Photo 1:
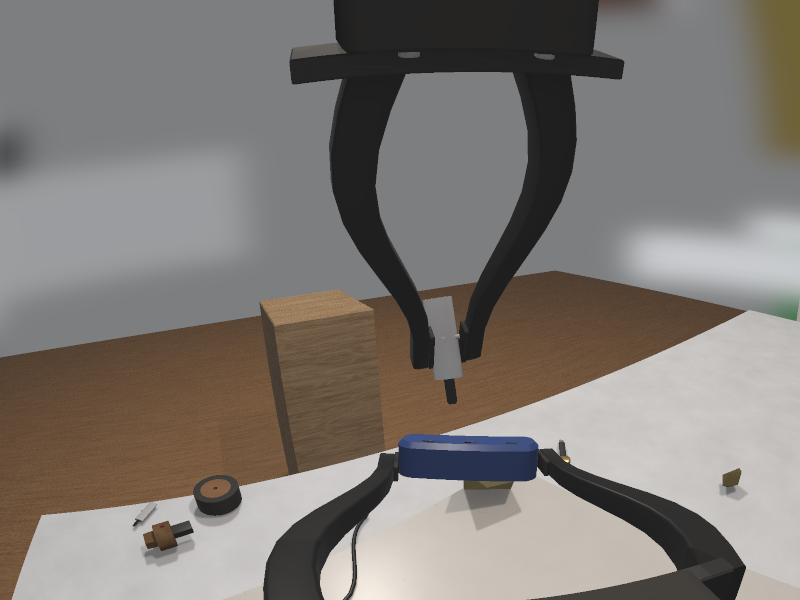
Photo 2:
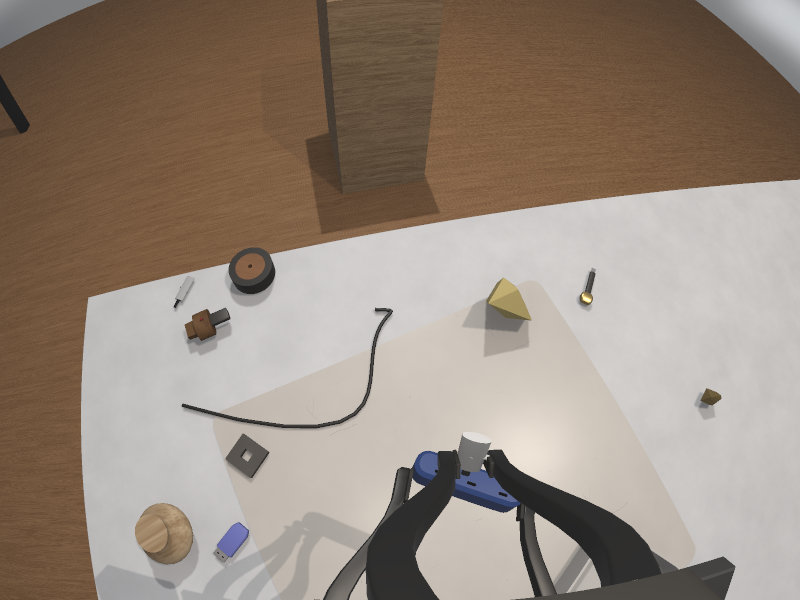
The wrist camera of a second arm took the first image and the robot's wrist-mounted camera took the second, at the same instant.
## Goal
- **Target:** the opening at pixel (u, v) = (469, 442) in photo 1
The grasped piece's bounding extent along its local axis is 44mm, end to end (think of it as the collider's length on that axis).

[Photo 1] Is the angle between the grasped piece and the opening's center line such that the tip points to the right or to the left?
Right

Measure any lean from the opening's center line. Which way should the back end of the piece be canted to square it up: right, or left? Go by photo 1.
It should be canted right.

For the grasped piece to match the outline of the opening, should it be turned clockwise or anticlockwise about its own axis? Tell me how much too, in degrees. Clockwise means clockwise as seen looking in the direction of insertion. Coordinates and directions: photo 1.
Can't tell exactly from this view: probably between 17° clockwise and 14° anticlockwise. A closer look or another angle would help.

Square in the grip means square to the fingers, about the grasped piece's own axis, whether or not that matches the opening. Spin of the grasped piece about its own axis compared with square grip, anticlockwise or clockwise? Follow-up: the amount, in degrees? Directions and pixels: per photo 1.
Hard to tell from this view: somewhere between 43° clockwise and 12° clockwise. I'd look again from closer, or from another side.

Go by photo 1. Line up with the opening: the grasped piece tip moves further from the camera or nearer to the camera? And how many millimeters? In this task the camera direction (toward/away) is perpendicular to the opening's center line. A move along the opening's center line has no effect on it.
3.0 mm further
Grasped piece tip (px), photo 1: [452, 403]
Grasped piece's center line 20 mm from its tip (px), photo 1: [445, 356]
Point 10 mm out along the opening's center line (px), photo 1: [470, 420]
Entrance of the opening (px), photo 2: [471, 483]
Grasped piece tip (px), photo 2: [464, 475]
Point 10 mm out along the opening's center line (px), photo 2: [476, 478]
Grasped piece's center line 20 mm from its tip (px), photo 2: [469, 459]
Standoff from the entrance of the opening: 17.8 mm
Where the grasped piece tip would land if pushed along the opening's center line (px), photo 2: [456, 485]
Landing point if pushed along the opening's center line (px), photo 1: [451, 444]
